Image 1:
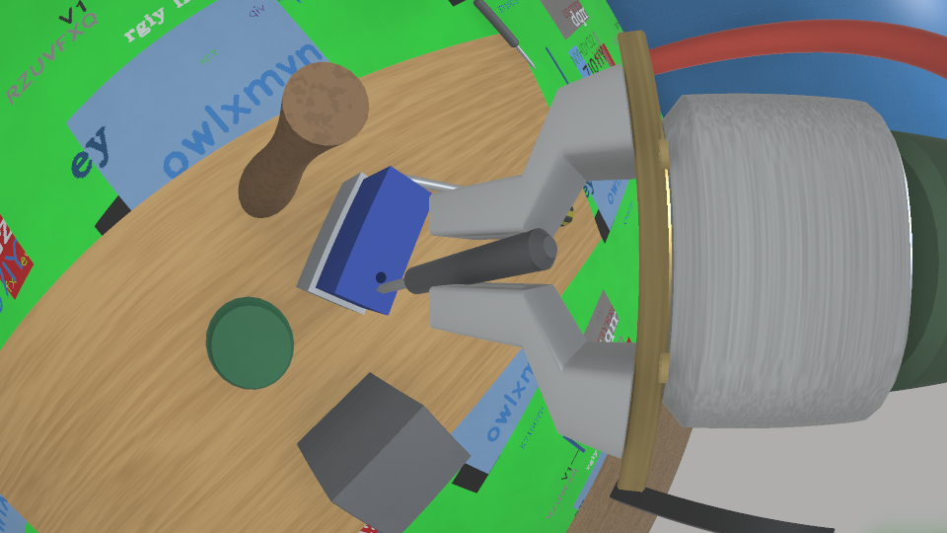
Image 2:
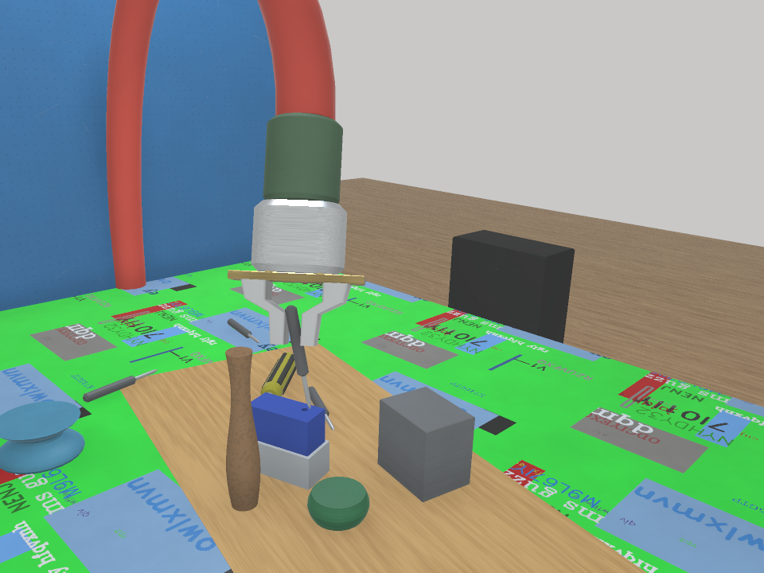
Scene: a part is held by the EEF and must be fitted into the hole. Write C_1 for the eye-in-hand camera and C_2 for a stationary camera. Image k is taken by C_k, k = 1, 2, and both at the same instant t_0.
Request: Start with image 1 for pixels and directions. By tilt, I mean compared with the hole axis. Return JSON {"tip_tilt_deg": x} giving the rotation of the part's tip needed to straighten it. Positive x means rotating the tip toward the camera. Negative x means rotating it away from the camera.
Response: {"tip_tilt_deg": 2}
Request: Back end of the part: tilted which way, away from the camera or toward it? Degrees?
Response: Toward the camera, 2°
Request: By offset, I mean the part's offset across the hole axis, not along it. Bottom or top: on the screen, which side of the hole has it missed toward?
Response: bottom
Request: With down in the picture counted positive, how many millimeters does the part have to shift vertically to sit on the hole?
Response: -4.7 mm
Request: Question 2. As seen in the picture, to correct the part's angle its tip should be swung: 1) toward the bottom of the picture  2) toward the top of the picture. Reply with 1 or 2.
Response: 2
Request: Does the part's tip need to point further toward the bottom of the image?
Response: No
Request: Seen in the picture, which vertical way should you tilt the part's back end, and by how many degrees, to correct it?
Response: Down, 10°
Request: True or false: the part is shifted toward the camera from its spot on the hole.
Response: True
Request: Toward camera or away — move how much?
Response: 2.1 mm away from the camera.
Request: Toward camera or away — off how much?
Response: 2.1 mm toward the camera.
